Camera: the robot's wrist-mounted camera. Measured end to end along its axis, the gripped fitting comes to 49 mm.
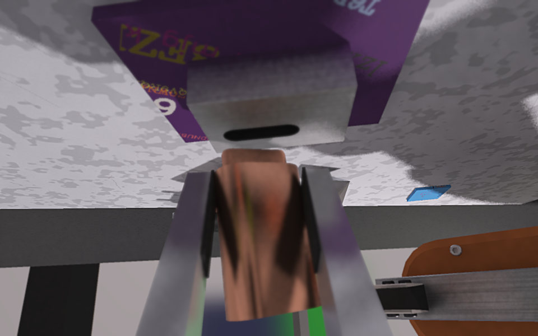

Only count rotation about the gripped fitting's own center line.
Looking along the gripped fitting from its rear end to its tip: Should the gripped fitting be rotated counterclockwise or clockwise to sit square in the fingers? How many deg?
Counterclockwise, 22°
